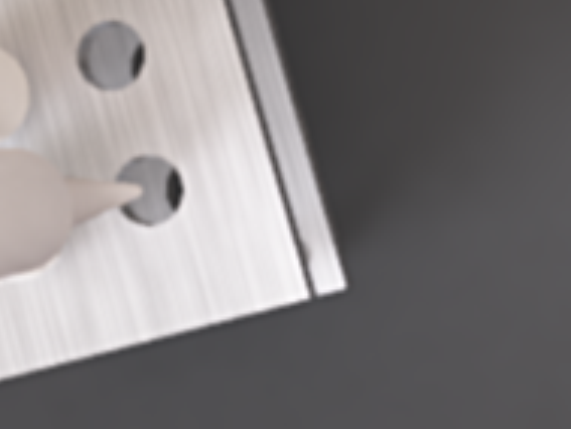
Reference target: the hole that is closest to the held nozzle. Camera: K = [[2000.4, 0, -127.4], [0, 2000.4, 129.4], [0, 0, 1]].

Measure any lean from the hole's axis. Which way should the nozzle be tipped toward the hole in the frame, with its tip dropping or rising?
dropping
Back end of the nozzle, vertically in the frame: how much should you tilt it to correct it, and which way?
2°, up
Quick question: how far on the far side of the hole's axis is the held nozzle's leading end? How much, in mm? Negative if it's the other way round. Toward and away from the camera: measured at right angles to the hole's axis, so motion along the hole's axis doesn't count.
0.8
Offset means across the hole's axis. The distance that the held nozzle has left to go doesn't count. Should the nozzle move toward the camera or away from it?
toward
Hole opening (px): x=148, y=190
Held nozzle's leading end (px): x=135, y=190
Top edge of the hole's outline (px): x=147, y=154
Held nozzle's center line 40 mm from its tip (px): x=27, y=208
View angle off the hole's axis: 15°
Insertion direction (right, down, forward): [0.39, 0.02, 0.92]
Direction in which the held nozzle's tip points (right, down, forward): [0.39, -0.02, 0.92]
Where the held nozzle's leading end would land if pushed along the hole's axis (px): x=142, y=190
